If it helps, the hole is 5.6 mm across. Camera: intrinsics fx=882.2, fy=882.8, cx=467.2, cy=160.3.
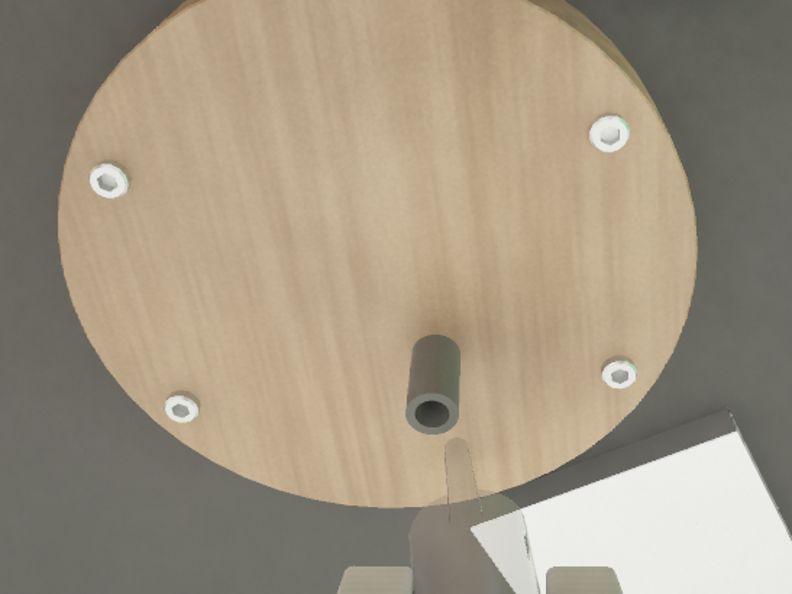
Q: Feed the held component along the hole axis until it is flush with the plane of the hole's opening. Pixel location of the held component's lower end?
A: [456, 438]
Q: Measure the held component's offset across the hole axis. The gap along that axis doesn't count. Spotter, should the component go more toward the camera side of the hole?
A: Yes
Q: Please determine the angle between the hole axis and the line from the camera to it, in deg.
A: 42°
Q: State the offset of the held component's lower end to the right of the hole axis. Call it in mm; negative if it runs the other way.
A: +4.1
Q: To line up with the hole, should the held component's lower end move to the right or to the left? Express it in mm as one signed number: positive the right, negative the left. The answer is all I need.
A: -4.1
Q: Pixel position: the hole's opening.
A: [432, 414]
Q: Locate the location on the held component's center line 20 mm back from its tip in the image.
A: [470, 549]
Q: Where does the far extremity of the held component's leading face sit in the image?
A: [455, 456]
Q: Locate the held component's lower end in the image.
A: [456, 447]
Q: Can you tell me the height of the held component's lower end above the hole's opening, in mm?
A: 2.1 mm
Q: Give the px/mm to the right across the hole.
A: 6.2
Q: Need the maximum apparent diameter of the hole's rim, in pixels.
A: 35 px
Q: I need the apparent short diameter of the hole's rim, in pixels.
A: 27 px
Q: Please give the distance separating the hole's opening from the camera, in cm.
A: 14.8 cm
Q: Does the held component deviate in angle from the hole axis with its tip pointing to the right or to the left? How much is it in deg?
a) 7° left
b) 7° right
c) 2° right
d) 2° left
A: a
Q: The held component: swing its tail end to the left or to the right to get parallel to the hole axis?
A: left
